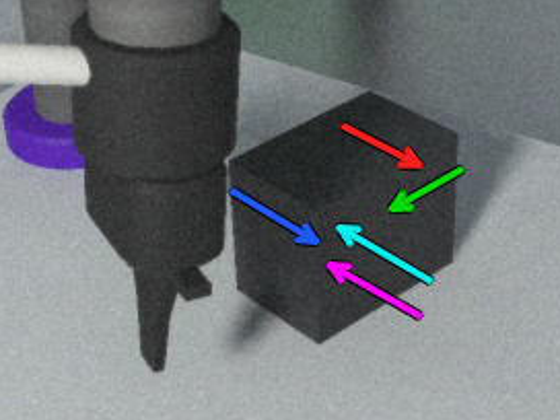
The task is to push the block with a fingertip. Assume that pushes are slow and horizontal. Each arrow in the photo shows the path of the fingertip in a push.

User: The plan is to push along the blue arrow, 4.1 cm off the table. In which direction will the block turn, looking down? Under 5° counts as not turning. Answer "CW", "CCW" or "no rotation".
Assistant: CCW
